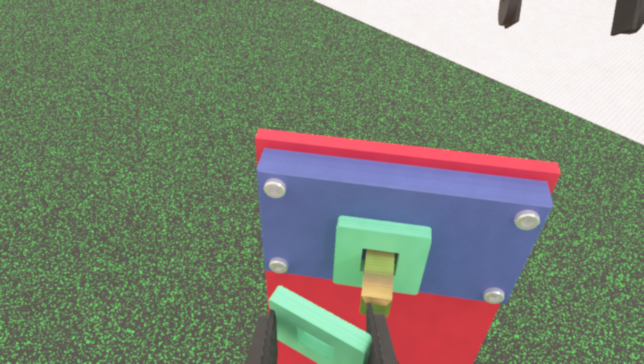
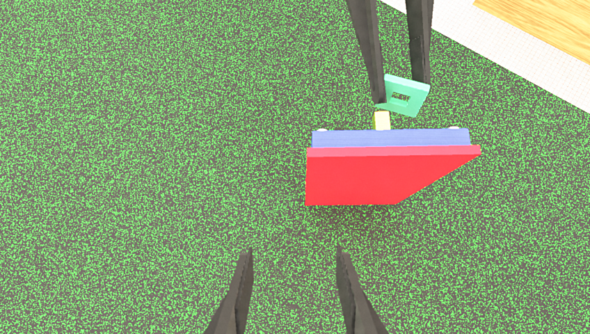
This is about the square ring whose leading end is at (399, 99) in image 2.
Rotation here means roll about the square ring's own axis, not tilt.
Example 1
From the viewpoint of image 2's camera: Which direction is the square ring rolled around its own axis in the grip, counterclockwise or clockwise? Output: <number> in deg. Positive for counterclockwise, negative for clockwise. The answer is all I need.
1
